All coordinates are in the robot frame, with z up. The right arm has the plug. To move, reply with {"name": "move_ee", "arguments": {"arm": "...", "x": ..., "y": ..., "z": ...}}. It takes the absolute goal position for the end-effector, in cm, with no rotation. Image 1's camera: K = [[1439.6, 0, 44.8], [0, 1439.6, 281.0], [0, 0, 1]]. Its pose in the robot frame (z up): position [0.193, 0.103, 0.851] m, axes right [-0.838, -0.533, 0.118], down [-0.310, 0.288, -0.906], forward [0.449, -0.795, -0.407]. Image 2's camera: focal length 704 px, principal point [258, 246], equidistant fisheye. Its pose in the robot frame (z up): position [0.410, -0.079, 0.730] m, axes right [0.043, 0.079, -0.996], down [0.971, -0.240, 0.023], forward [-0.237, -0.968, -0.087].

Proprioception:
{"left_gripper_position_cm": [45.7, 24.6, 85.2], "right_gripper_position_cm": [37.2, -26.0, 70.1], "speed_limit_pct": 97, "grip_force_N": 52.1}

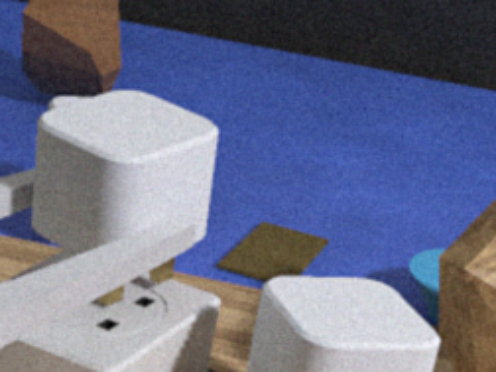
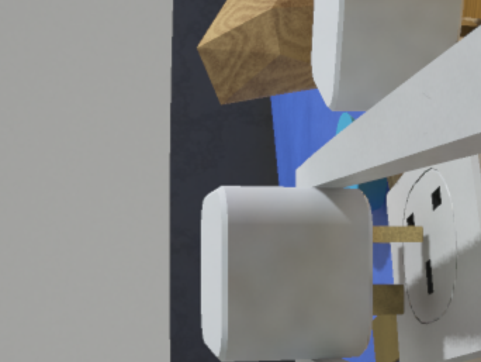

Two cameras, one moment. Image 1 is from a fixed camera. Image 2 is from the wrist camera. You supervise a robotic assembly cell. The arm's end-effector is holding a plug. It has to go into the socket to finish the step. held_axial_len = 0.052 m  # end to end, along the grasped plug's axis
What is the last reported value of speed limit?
97%
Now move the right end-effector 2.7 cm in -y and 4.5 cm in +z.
{"name": "move_ee", "arguments": {"arm": "right", "x": 37.2, "y": -28.7, "z": 74.6}}
